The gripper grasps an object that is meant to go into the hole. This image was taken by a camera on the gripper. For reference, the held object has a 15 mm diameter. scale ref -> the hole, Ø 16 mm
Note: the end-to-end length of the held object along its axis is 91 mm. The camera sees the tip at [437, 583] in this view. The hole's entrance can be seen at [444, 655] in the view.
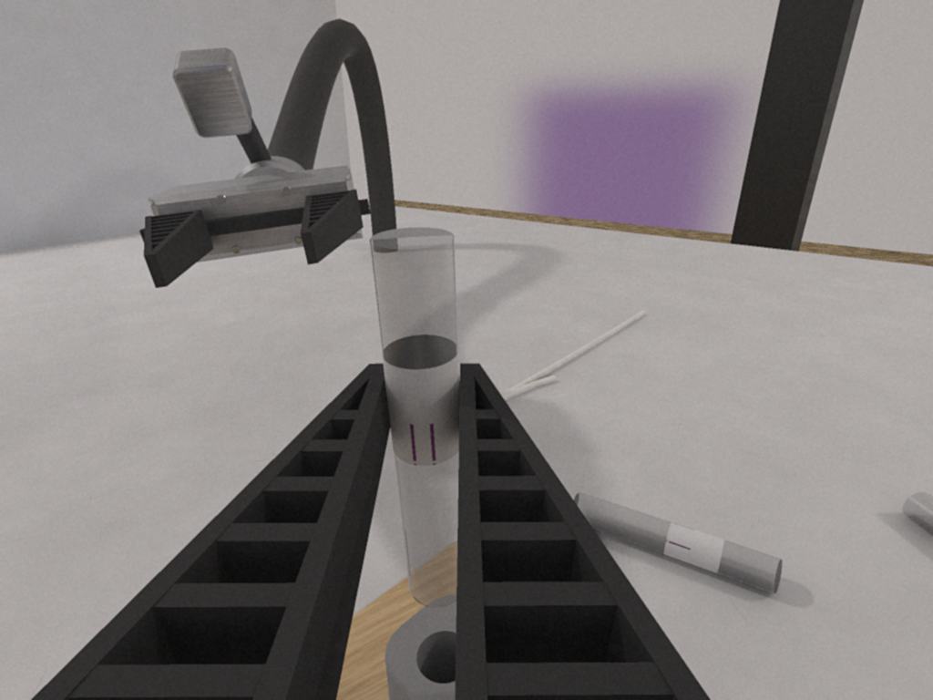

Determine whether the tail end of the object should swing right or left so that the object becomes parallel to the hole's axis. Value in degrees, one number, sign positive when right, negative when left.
1
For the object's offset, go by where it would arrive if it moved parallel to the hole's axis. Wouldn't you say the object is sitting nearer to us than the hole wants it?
Yes
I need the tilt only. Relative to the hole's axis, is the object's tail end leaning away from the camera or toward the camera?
Toward
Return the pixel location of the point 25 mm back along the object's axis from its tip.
[432, 512]
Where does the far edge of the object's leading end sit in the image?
[437, 562]
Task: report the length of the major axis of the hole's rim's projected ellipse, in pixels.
56 px
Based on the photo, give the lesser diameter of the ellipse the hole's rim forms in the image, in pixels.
52 px
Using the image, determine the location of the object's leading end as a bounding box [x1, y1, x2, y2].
[412, 562, 463, 607]
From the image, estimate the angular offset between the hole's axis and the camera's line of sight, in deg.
35°
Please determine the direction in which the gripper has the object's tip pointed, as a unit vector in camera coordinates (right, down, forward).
[0.02, 0.89, 0.46]
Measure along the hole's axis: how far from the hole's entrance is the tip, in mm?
30.9 mm
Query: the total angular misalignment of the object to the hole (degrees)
4°
